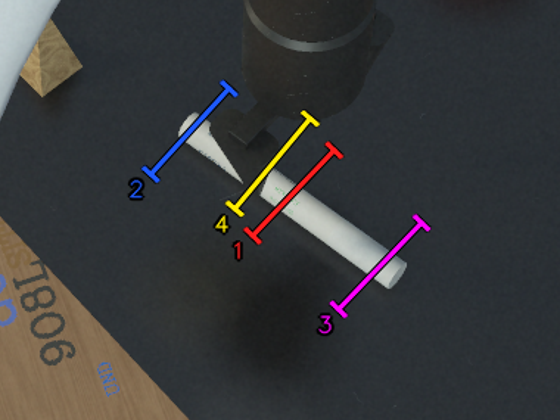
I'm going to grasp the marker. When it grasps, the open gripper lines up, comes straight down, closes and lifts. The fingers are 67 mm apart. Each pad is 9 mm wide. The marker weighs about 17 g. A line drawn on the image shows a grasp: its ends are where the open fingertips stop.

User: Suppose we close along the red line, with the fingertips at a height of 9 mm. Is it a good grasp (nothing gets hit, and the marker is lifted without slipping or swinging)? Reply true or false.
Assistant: true
